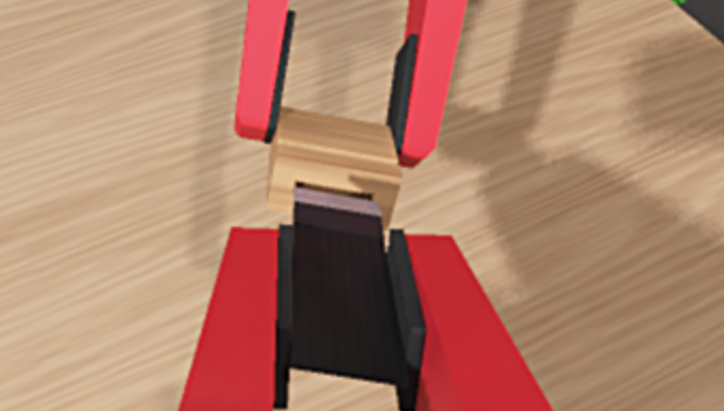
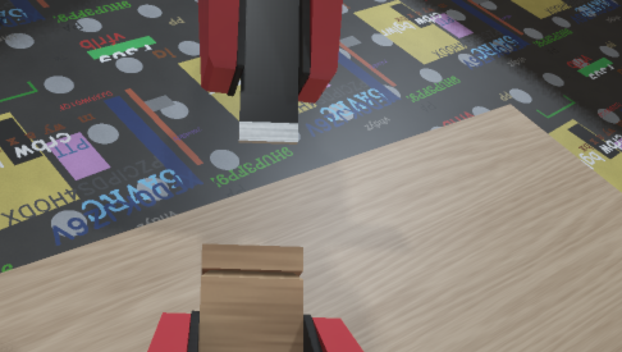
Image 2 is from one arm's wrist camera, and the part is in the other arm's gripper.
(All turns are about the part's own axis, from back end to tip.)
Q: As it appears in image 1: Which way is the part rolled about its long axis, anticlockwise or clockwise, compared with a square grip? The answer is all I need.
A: clockwise

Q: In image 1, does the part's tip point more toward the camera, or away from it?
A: away

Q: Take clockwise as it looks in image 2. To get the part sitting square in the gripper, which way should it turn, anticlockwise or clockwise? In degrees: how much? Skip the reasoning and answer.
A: clockwise, 8°

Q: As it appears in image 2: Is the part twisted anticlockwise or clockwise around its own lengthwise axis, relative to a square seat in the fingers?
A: anticlockwise
